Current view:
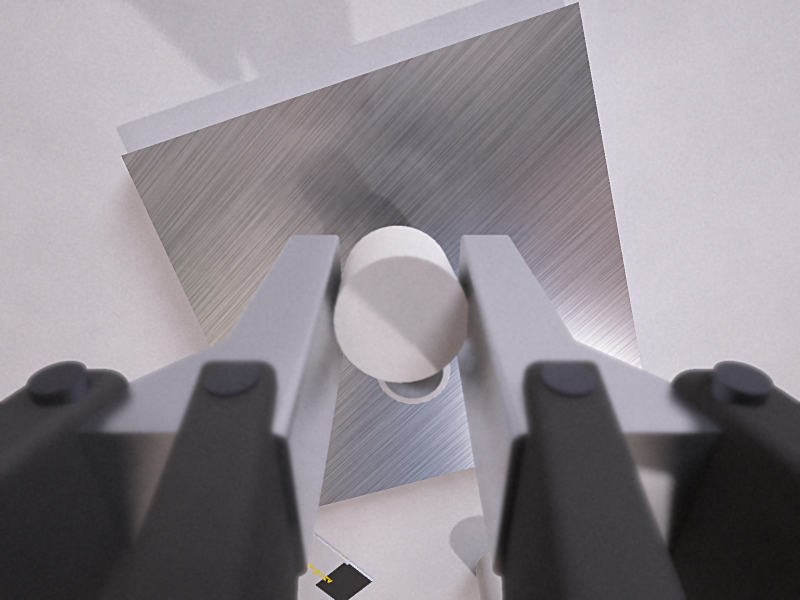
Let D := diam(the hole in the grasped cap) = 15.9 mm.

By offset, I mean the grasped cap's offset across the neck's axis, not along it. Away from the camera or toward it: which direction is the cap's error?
Toward the camera.
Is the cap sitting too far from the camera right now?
No
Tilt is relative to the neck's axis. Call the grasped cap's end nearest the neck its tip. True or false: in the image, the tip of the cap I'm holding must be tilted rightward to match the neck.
True
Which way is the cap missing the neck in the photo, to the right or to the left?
It's missing it to the left.
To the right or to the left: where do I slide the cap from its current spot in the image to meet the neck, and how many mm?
To the right, 3 mm
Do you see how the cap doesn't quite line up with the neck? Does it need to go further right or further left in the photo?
It needs to go further right.
